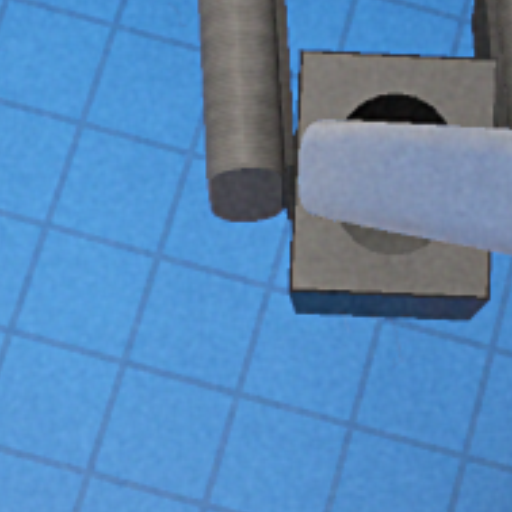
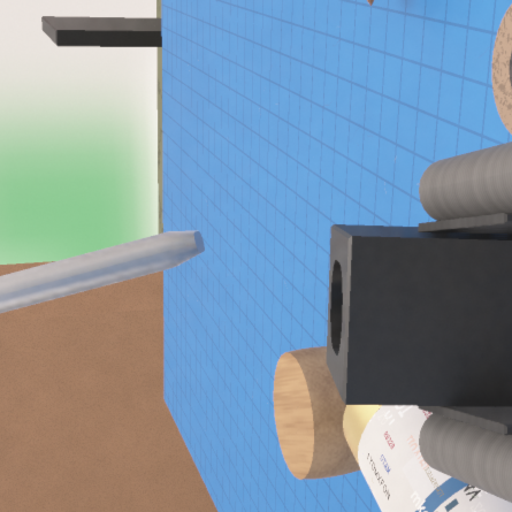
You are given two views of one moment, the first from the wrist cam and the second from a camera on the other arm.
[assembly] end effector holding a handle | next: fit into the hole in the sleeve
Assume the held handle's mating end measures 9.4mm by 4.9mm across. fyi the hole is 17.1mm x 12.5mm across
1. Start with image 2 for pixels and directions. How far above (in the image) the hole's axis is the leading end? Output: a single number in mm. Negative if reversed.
8
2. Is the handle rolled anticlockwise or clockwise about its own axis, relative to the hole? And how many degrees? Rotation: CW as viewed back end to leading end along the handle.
1 degree anticlockwise
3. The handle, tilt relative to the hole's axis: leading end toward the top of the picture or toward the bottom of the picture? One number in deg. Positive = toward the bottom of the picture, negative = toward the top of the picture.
-16
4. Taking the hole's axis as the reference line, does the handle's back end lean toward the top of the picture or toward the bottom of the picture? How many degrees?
16 degrees down
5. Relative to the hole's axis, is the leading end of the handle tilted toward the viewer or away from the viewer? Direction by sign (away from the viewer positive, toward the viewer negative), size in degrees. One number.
-10
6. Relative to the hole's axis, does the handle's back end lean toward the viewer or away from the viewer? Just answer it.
Away
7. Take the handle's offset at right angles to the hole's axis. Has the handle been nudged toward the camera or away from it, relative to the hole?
Away from it
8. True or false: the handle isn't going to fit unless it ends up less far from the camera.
True
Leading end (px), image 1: [313, 167]
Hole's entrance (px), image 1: [394, 173]
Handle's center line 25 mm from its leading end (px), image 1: [392, 177]
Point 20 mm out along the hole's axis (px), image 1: [399, 150]
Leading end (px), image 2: [199, 241]
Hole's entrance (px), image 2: [336, 306]
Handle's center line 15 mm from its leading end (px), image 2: [94, 269]
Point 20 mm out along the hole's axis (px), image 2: [188, 303]
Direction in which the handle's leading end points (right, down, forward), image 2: [0.97, -0.25, -0.08]
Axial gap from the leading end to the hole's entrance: 19 mm
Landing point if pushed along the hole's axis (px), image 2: [337, 245]
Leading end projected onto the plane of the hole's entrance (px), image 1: [315, 188]
